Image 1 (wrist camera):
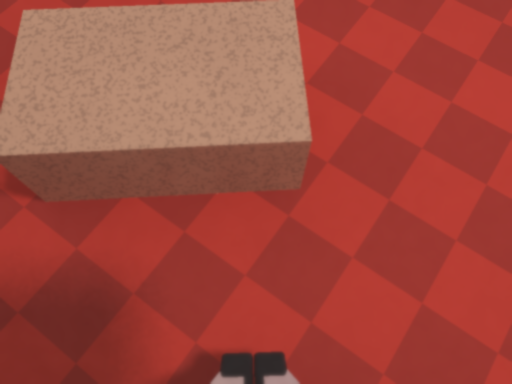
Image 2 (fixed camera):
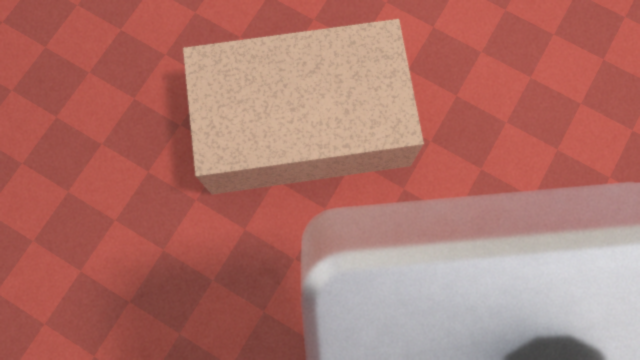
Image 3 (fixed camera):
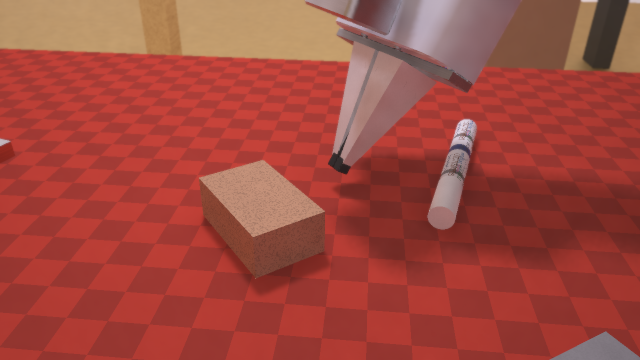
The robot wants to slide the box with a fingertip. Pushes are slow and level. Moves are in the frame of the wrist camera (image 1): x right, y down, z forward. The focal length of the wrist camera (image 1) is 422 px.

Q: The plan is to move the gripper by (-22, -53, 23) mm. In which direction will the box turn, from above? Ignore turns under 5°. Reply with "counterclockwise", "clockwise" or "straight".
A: straight

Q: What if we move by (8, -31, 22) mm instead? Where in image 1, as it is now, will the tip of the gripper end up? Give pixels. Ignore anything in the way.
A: (286, 217)

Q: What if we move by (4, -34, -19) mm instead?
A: (274, 211)

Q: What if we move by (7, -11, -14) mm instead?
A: (292, 340)

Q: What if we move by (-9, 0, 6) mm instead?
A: (213, 361)
